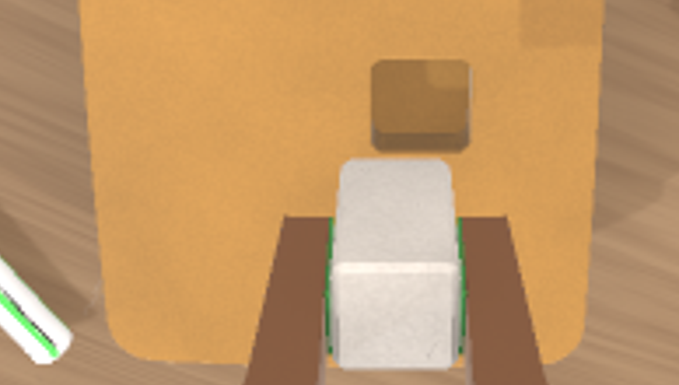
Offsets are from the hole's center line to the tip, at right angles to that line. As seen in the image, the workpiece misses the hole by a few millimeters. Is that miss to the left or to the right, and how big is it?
To the left, 4.3 mm
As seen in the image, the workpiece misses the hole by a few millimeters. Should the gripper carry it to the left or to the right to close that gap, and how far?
To the right, 4.3 mm
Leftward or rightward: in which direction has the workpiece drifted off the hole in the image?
Leftward
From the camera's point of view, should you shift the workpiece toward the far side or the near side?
The near side
